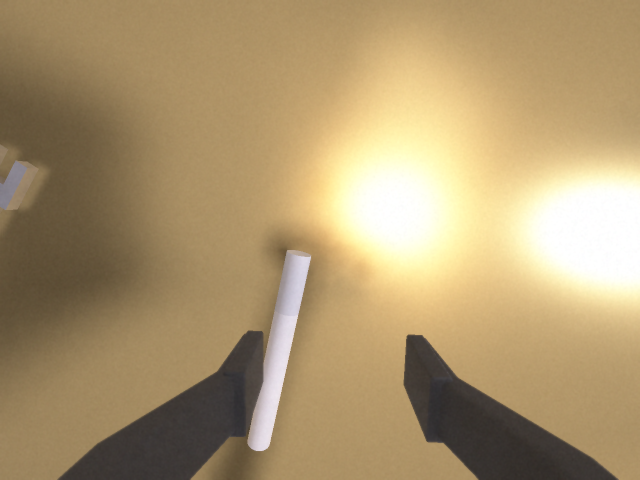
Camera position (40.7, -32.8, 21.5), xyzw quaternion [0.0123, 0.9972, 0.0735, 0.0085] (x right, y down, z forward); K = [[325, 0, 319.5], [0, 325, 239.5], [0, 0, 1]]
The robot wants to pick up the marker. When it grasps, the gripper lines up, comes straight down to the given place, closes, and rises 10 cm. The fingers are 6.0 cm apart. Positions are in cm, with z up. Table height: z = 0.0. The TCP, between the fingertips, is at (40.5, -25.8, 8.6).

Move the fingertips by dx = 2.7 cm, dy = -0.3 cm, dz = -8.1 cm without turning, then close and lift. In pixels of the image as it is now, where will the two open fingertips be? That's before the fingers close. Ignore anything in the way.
(246, 292) and (335, 294)

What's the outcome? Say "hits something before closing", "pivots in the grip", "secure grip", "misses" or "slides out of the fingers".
secure grip

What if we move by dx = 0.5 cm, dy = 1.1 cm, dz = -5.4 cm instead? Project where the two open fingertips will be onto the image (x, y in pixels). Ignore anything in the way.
(273, 329) and (374, 331)

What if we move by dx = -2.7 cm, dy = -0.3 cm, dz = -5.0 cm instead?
(327, 306) and (431, 309)

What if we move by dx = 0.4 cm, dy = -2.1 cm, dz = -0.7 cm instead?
(255, 303) and (392, 307)

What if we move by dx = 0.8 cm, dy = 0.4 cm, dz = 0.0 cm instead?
(245, 366) and (386, 369)

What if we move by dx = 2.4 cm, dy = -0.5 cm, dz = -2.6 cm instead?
(225, 322) and (344, 325)

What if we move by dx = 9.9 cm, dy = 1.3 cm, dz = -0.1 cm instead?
(40, 387) and (176, 390)

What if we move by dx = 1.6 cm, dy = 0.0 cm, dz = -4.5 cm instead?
(250, 317) and (357, 319)

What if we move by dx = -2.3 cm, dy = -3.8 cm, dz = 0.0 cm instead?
(314, 269) and (461, 272)
